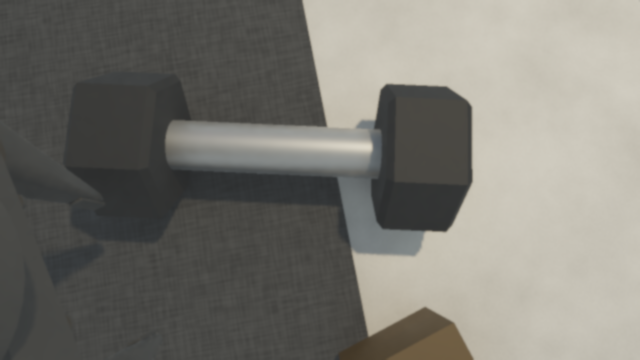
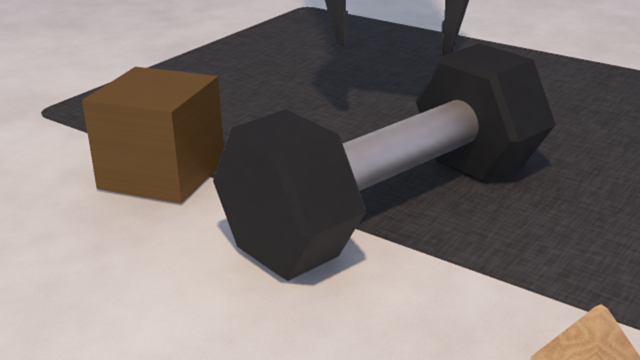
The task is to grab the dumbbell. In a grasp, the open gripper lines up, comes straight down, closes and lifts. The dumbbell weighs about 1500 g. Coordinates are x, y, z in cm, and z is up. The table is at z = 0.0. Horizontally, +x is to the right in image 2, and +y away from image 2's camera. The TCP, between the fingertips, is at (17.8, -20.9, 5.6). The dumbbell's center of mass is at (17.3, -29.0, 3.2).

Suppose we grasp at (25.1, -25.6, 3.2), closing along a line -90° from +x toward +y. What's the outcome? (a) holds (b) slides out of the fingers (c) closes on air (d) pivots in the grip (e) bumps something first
b
